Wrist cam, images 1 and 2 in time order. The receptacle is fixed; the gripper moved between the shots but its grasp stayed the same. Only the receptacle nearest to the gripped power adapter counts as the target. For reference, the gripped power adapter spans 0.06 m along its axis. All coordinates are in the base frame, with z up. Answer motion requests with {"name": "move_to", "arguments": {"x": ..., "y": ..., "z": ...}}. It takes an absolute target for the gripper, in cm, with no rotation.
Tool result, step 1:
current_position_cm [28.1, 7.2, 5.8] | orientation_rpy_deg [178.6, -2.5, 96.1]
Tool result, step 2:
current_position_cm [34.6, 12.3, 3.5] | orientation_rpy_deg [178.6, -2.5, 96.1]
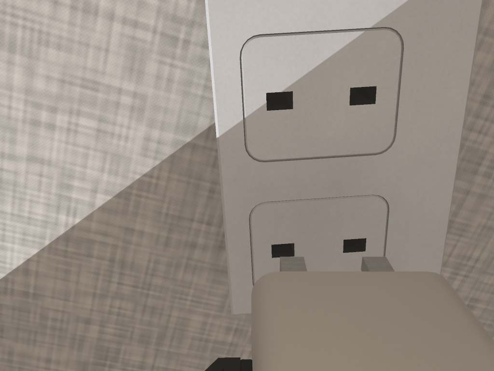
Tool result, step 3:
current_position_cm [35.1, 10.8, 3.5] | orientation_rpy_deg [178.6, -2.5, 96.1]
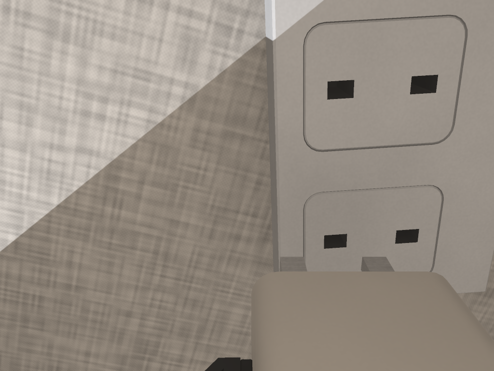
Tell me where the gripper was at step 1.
[28.1, 7.2, 5.8]
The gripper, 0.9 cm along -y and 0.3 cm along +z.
{"name": "move_to", "arguments": {"x": 35.1, "y": 9.9, "z": 3.8}}
